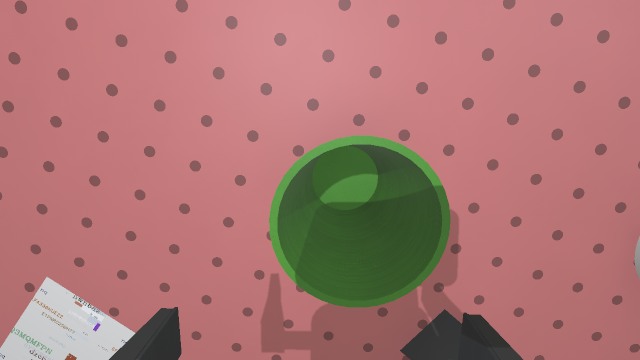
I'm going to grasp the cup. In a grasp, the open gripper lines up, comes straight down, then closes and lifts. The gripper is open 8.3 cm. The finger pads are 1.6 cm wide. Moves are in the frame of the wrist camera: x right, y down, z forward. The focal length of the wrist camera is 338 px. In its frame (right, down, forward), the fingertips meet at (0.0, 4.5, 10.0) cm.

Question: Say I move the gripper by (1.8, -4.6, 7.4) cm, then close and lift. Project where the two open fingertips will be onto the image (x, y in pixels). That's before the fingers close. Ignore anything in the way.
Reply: (273, 177) and (435, 180)

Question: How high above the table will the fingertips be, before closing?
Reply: 7.0 cm

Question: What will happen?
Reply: It's held firmly, and lifts cleanly.
